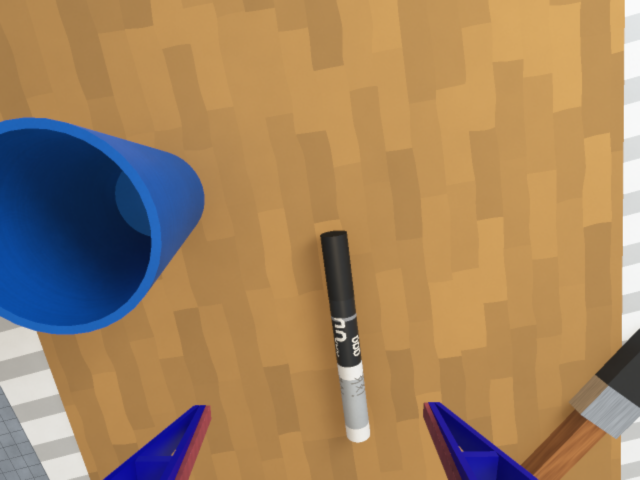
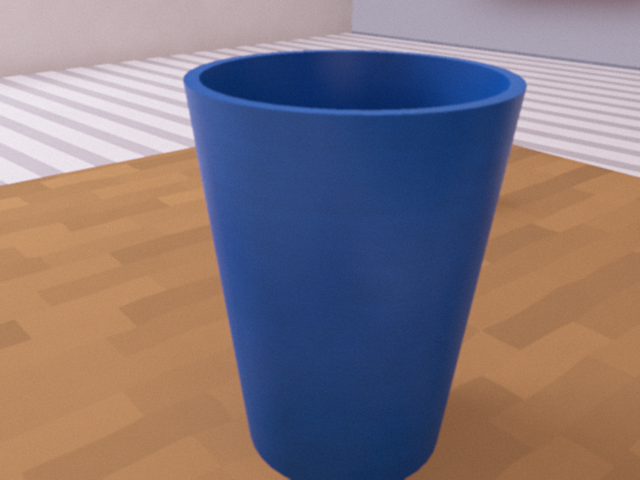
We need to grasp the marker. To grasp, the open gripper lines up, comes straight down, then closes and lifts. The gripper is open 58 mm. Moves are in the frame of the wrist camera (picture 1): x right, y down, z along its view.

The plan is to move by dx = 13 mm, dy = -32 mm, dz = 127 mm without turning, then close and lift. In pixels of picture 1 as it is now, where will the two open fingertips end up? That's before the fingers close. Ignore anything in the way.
[292, 265] and [390, 264]

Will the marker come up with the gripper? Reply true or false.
false
